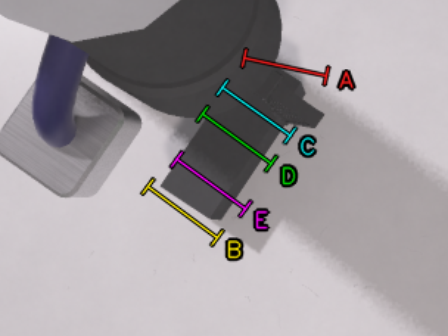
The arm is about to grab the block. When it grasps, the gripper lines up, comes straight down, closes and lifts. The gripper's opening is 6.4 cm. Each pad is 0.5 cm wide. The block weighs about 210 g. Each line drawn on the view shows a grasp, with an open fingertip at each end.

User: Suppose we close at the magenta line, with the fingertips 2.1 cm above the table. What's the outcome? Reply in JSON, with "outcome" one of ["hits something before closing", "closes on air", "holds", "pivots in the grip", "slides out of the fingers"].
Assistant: {"outcome": "holds"}
